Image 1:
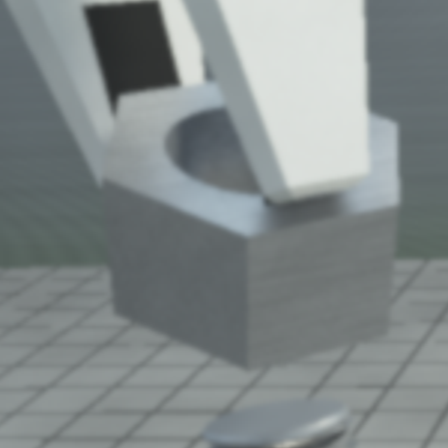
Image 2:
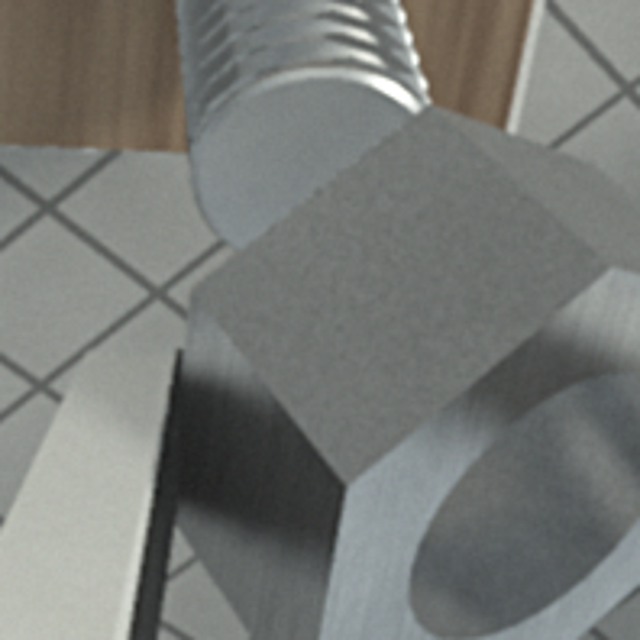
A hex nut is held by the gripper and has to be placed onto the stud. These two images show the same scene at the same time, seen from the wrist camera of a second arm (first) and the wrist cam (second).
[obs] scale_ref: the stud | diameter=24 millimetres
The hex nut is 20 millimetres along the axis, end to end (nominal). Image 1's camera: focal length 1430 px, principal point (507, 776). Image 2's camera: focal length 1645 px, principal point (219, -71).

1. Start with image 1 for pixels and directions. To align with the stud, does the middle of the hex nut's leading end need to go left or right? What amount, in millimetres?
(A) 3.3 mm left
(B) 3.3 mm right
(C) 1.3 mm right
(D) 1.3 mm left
D
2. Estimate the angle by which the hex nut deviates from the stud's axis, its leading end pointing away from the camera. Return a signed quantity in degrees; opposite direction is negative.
+25
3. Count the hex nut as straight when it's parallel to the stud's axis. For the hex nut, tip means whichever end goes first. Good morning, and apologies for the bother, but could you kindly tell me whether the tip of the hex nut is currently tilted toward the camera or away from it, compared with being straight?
Away
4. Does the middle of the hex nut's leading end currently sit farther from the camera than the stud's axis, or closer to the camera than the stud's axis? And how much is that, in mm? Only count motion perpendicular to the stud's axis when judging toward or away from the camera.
closer, 2.8 mm
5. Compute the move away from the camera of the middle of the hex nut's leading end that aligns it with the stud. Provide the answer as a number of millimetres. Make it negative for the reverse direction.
+2.8
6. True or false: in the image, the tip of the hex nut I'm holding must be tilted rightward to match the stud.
True
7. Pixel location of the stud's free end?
(274, 416)
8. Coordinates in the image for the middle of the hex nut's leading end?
(256, 283)
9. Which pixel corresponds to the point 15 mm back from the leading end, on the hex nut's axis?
(256, 186)
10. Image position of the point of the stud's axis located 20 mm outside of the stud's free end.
(247, 282)
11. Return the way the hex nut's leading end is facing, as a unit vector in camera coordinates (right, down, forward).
[-0.13, 0.63, 0.76]
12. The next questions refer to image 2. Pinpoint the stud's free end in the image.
(317, 177)
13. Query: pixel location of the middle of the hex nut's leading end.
(383, 328)
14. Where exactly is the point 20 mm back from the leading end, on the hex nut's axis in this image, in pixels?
(544, 505)
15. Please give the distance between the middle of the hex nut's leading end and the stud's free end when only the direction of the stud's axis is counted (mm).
20.0 mm
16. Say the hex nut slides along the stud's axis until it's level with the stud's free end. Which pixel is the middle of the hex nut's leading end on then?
(351, 177)
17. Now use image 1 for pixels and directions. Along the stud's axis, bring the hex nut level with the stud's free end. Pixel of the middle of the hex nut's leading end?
(284, 419)
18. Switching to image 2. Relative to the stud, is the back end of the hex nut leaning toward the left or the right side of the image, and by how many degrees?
Toward the right side, 26 degrees
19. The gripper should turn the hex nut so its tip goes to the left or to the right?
So the tip goes to the right.
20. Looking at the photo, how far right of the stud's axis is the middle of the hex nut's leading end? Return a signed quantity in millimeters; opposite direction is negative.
+3.0
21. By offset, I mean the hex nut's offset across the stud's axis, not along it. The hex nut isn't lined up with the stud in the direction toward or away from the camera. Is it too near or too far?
Too far
